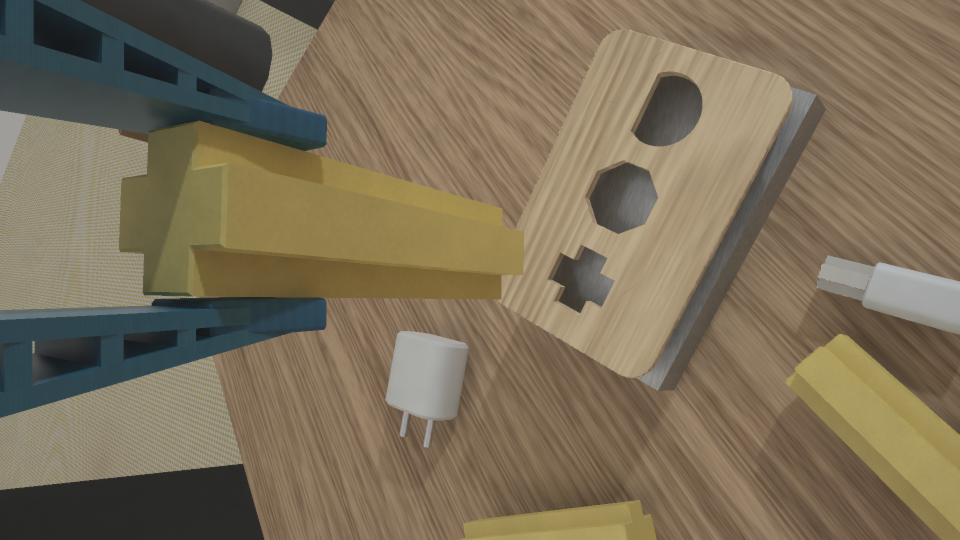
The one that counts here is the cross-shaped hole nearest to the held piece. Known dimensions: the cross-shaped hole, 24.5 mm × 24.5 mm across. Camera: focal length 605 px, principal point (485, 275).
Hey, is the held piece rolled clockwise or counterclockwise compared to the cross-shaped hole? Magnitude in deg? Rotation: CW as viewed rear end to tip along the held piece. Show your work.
Across its tip, its midline runs from (483, 297) to (485, 212)
Matched to the cross-shaped hole, that would run from (467, 292) to (501, 215)
So it's rolled about 27° counterclockwise
So: Counterclockwise, 27°

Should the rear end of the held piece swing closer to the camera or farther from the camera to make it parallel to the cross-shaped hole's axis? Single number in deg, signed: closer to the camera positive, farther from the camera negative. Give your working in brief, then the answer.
If it were straight, the held piece would be seen about 30° from end-on
It's seen about 30° from end-on
Its rear end leans 30 - 30 = 0°
So: 0

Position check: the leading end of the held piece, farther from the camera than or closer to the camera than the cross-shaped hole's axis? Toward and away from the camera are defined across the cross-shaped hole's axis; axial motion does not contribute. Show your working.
Tip at (484, 254), cross-shaped hole at (580, 280)
Gap along the axis ≈ 79.1 mm
Pushed straight in, it lands at (585, 267)
Its miss has a component of 4.5 px closer to the camera
Scale that way ≈ 2.49 px/mm
Offset = 4.5 / 2.49 = 1.8 mm
So: Closer

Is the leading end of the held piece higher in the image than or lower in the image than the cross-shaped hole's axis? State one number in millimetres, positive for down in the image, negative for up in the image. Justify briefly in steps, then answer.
Tip at (484, 254), cross-shaped hole at (580, 280)
Gap along the axis ≈ 79.1 mm
Pushed straight in, it lands at (585, 267)
Its miss has a component of 13.0 px up in the image
Scale that way ≈ 2.62 px/mm
Offset = 13.0 / 2.62 = 5.0 mm
So: -5.0

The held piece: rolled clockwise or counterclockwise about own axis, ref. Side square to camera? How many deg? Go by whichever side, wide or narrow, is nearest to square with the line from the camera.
Counterclockwise, 8°

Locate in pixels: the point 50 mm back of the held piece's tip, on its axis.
(357, 236)

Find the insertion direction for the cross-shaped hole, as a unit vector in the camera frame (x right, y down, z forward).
[0.49, 0.03, 0.87]

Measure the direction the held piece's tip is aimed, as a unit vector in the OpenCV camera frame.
[0.49, 0.04, 0.87]

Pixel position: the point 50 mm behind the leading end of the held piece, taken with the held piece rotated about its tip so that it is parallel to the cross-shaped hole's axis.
(358, 238)

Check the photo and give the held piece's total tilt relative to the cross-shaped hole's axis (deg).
0°
